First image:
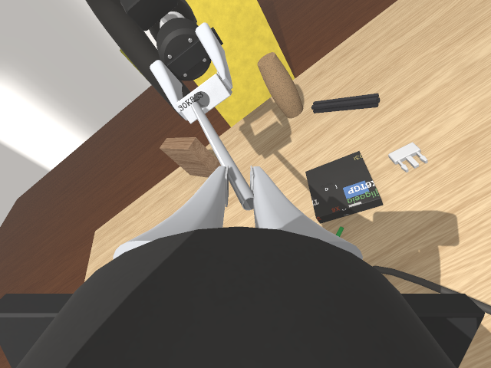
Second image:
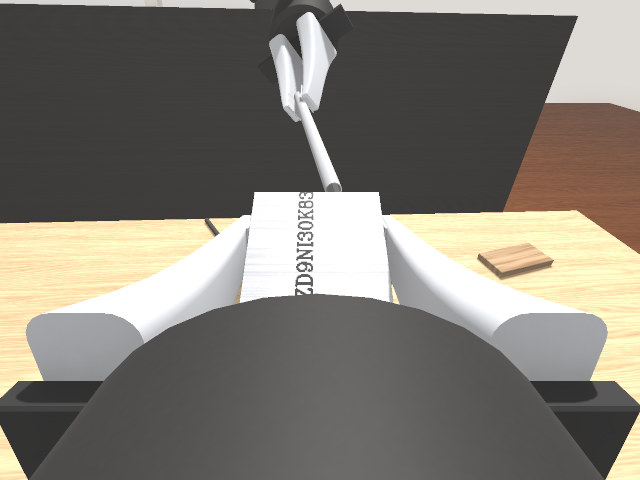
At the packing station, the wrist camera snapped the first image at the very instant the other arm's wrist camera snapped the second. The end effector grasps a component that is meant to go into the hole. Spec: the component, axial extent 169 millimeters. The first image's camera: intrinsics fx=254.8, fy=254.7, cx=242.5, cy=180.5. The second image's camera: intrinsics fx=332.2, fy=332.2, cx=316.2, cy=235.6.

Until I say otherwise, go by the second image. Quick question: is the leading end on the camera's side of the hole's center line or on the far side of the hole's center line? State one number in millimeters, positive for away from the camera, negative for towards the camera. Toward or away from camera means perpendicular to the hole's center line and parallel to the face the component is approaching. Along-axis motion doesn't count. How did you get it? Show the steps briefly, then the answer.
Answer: Leading end at [333, 190], hole at [319, 208]
Gap along the axis ≈ 12.6 mm
Pushed straight in, it lands at [334, 210]
Its miss has a component of 2.1 px away from the camera
Scale that way ≈ 1.33 px/mm
Offset = 2.1 / 1.33 = 1.6 mm
Answer: 1.6
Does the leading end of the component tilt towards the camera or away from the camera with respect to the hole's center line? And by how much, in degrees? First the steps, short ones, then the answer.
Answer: Leading end at [333, 190]
50 mm back along its center line: [318, 149]
If it were straight, that would be at [331, 123]
The difference has a component of 21.6 px away from the camera
At about 1.36 px/mm, that's 21.6 / 1.36 = 15.9 mm
Its tail end leans asin(15.9 / 50) = 19° that way, so its leading end points towards the camera
Answer: Towards, 19°
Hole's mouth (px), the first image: [201, 100]
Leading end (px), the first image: [195, 106]
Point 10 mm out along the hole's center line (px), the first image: [200, 100]
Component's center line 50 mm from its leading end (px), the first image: [204, 122]
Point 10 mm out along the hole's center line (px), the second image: [319, 192]
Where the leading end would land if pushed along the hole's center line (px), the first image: [197, 104]
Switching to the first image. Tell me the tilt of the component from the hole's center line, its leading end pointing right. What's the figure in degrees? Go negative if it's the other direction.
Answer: -17
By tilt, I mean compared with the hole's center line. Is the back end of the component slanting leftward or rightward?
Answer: It slants rightward.
